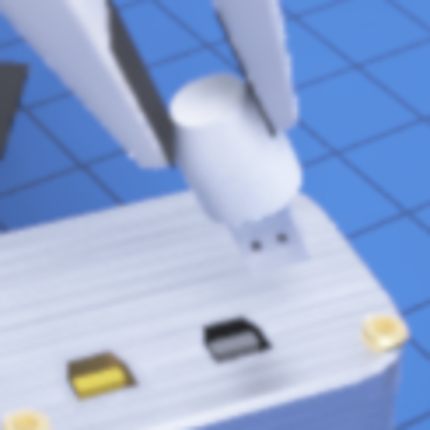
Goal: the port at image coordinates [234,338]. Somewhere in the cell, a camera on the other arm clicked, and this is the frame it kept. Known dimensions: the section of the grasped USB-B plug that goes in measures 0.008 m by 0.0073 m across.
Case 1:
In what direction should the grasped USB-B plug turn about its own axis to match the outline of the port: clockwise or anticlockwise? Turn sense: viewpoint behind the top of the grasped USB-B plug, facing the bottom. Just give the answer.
Anticlockwise
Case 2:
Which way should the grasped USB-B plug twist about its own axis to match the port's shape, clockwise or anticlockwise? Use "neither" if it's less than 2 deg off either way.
Anticlockwise
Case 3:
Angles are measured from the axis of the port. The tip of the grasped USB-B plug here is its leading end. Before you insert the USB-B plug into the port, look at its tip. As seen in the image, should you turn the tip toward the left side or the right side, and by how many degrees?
The left side, 20 degrees
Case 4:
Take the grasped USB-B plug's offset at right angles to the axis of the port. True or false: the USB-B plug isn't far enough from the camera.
False
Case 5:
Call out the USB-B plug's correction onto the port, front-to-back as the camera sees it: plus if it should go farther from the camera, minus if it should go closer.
-5.6 mm
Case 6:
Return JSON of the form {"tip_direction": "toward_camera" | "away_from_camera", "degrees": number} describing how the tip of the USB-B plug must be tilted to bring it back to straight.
{"tip_direction": "toward_camera", "degrees": 12}
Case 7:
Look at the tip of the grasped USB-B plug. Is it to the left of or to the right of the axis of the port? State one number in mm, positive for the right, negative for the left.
5.2
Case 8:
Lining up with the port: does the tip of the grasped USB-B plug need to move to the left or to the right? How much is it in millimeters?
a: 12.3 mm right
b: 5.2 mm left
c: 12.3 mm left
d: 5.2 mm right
b
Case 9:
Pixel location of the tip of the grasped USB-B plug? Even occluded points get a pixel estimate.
[279, 248]
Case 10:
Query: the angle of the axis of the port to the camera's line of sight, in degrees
48
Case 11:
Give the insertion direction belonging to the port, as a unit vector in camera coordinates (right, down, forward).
[-0.04, 0.76, 0.65]
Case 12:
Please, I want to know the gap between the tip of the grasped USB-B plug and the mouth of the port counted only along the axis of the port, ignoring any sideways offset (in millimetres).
11.5
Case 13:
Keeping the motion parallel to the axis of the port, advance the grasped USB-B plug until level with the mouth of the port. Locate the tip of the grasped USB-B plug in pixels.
[274, 313]
